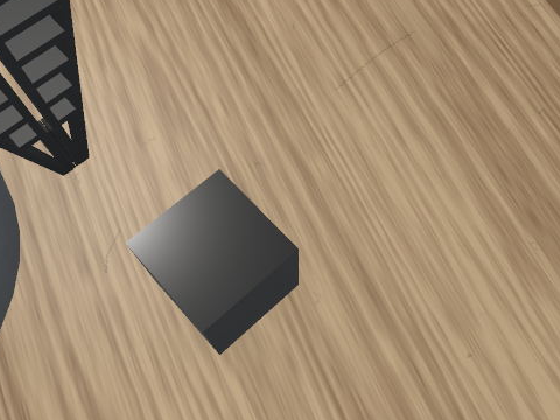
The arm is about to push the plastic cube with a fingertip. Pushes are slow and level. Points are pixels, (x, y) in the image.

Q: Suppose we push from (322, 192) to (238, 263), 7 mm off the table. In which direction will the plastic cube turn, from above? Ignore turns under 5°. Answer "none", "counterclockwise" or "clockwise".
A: none
